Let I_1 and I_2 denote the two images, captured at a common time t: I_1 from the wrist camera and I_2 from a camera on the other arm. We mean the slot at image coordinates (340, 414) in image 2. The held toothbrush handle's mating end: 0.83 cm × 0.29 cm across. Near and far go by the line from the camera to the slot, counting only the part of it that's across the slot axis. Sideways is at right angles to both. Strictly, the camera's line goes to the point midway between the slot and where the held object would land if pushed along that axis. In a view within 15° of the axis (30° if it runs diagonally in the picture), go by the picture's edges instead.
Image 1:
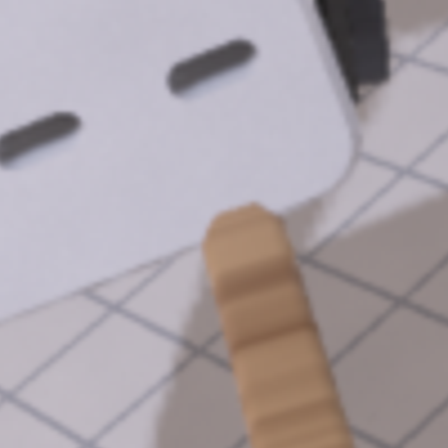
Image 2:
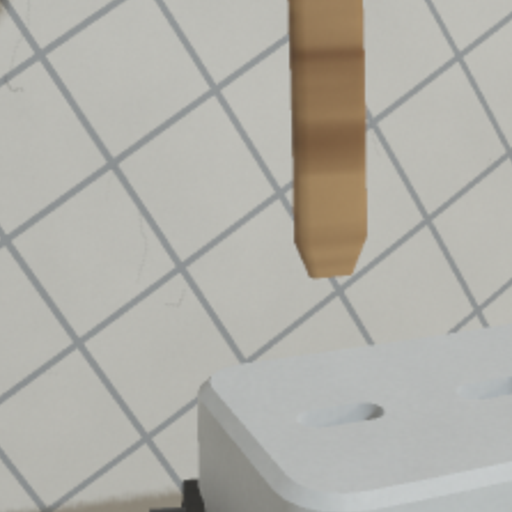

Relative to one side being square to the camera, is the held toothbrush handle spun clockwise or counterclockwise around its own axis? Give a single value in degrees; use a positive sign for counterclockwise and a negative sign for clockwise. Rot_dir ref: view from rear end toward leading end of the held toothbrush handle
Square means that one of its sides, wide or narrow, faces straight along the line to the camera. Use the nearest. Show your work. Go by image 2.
Across its leading end, its midline runs from [309, 277] to [351, 273]
Square to the camera, that would run from [308, 275] to [353, 274]
So it's rolled about 19° counterclockwise
Answer: +19
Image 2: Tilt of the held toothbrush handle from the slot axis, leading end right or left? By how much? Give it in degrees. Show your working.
Leading end at [330, 275]
20 mm back along its center line: [328, 93]
If it were straight, that would be at [333, 94]
The difference has a component of 4.9 px left
At about 9.37 px/mm, that's 4.9 / 9.37 = 0.5 mm
Its rear end leans asin(0.5 / 20) = 1° that way, so its leading end points right
Answer: 1° right
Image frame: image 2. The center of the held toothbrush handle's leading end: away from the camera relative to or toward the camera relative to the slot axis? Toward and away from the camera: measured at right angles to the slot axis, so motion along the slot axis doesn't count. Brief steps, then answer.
Image 2: leading end at [330, 275], slot at [340, 414]
Image 1: leading end at [237, 215], slot at [213, 69]
Let g be the gap along the axis, d the offset away from image 2's camera, and s the offset to the right in image 2
s ≈ -1.6 mm
In image 2 it looks 15.3 mm out along the axis: 0.91 g + 0.42 d = 15.3
In image 1 it looks 14.0 mm out along the axis: 0.39 g + 0.87 d - 0.3 s = 14.0
Solving: g = 12.2 mm, d = 10.1 mm
Answer: away
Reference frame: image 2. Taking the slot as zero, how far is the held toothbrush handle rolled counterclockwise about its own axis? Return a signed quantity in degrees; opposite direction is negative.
-5
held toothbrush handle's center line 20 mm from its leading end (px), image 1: [268, 323]
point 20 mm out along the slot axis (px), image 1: [238, 152]
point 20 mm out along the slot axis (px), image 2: [346, 231]
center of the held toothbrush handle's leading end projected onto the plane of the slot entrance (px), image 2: [328, 377]
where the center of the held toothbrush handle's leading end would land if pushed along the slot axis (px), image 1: [222, 162]
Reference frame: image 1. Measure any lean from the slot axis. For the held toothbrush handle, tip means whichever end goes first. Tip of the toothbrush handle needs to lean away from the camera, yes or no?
Yes
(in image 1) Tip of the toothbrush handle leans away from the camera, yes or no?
No
